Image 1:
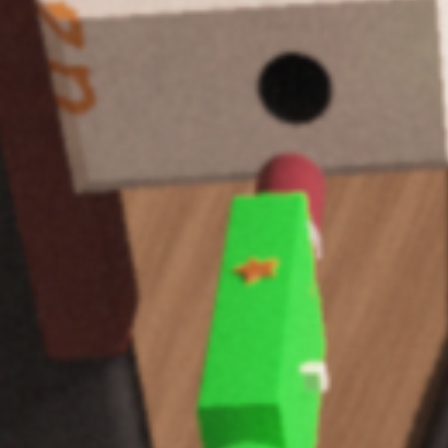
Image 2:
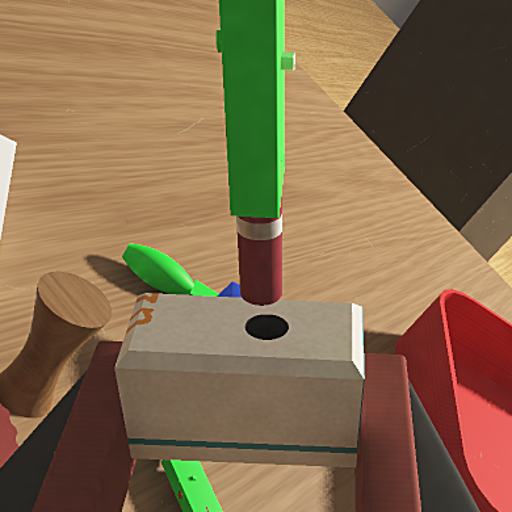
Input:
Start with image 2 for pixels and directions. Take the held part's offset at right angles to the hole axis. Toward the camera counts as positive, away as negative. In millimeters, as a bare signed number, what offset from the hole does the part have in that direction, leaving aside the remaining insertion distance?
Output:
3.5
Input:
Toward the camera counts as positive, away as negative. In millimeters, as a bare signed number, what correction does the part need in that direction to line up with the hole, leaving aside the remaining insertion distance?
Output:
-3.5
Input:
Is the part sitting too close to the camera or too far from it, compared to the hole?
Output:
Too close
